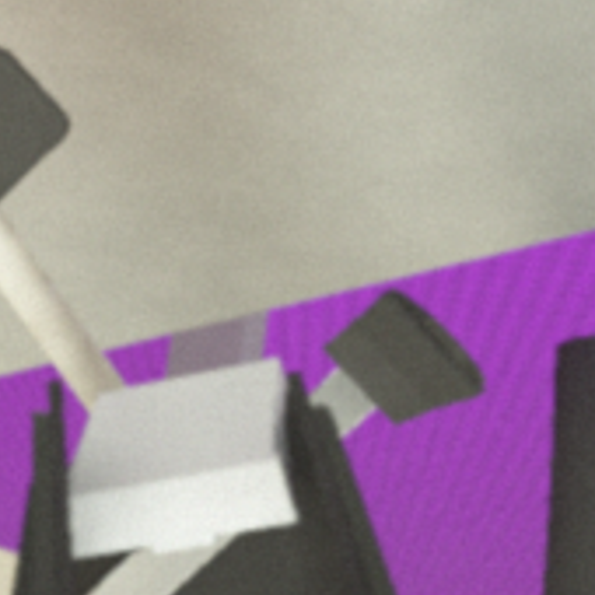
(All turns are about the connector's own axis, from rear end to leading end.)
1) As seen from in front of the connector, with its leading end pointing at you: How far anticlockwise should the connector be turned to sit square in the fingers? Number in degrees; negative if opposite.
15.4

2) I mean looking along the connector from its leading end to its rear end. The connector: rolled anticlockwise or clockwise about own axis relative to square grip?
Clockwise

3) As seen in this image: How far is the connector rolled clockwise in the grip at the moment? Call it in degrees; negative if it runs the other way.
-15.4

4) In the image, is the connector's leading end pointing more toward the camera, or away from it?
Away

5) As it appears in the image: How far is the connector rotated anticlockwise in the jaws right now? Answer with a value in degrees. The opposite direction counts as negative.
15.4
